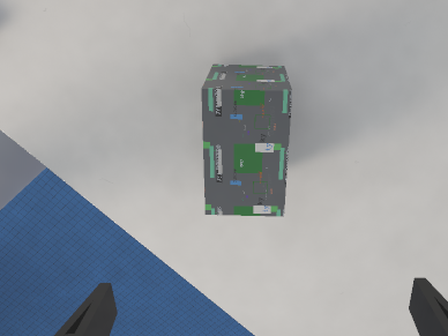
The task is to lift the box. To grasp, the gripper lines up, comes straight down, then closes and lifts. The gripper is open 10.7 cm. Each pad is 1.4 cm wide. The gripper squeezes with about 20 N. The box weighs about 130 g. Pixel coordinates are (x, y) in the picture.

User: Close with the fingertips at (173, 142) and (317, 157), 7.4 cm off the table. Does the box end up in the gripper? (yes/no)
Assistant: yes
